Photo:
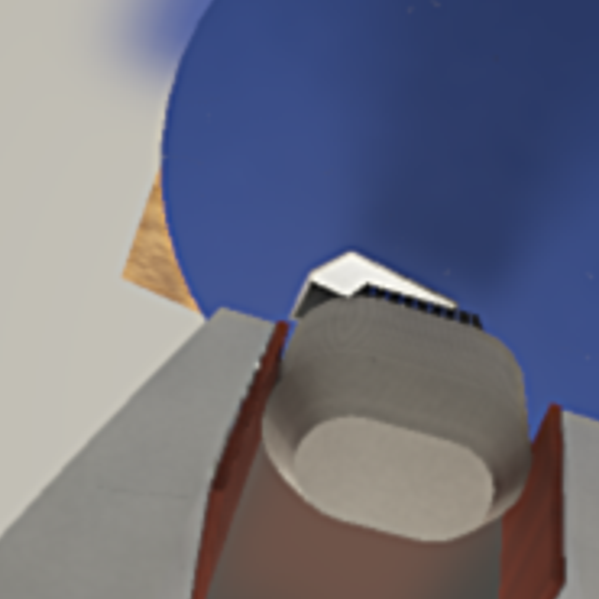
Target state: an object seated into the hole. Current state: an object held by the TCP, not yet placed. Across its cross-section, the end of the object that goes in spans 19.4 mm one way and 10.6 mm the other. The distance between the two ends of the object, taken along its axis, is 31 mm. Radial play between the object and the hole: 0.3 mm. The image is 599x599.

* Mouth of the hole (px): [383, 315]
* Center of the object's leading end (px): [409, 337]
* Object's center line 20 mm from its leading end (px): [400, 421]
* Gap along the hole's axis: 6.6 mm
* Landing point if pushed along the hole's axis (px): [416, 309]
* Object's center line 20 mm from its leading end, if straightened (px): [387, 441]
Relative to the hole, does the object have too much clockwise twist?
No.
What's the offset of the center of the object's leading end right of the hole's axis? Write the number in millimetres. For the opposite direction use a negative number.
3.7
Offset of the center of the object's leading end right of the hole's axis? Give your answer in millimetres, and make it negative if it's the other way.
3.7
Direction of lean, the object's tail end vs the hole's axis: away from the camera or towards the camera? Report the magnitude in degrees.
8 deg towards
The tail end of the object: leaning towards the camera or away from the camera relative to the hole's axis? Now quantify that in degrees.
8 deg towards
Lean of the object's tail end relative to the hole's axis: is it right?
Yes
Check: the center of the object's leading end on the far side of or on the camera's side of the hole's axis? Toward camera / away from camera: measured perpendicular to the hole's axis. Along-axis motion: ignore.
Camera's side
